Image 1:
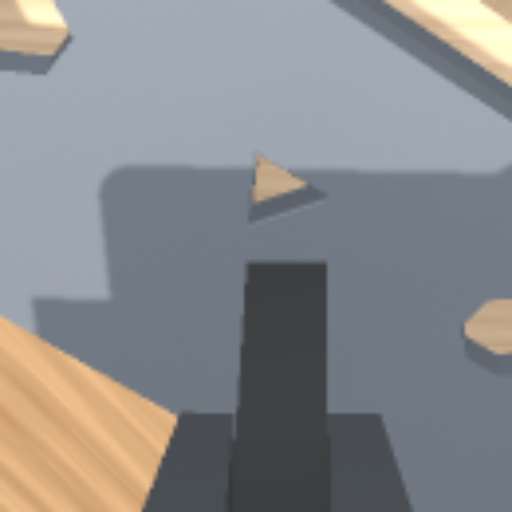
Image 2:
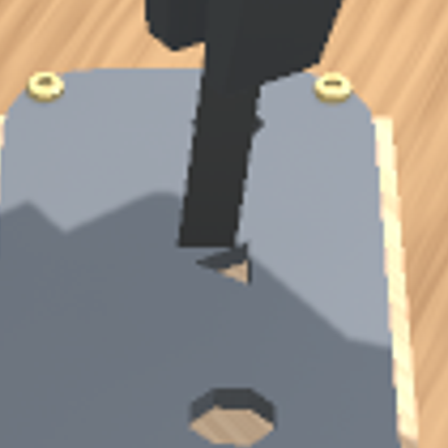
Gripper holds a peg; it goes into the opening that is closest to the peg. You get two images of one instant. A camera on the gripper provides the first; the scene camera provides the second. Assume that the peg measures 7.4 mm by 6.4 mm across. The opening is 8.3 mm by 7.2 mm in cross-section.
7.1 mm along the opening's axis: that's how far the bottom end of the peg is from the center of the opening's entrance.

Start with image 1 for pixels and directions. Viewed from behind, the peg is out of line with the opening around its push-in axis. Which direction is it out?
Counterclockwise
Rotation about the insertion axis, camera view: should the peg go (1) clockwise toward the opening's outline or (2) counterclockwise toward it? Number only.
1
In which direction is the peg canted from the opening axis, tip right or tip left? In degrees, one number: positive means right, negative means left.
-2
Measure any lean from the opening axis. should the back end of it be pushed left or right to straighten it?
left
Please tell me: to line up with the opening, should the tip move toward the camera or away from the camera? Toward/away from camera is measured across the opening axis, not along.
toward
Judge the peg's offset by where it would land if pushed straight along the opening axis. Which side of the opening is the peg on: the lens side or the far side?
the far side
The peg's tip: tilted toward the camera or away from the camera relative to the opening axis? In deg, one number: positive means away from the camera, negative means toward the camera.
6
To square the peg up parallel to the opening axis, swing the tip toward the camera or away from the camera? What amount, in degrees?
toward, 6 degrees
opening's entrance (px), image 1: (278, 193)
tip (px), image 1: (286, 281)
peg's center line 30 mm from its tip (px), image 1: (280, 487)
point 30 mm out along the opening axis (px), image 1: (254, 406)
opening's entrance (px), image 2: (229, 261)
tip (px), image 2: (204, 237)
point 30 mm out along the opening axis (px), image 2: (234, 73)
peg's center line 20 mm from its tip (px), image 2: (223, 110)
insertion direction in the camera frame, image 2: [0.05, 0.78, 0.63]
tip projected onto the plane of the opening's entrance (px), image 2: (203, 280)
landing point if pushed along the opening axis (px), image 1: (291, 235)
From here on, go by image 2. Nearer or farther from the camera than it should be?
nearer
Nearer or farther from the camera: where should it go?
farther
